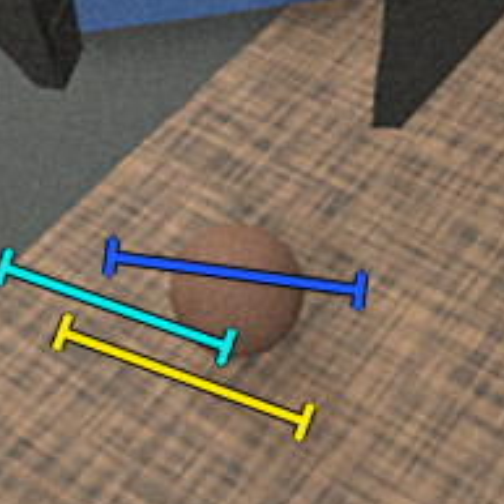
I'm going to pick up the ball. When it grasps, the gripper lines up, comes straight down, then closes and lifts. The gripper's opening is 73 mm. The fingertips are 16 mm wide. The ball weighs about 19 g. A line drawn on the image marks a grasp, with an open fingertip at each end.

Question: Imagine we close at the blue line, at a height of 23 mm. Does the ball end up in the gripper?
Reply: Yes.
